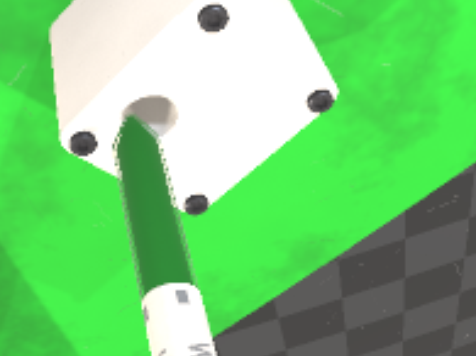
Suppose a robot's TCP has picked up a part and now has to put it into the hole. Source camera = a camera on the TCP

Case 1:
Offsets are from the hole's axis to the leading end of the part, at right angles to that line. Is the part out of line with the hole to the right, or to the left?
left
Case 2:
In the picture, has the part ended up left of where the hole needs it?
Yes
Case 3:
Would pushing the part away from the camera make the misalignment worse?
No
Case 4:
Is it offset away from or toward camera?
Toward
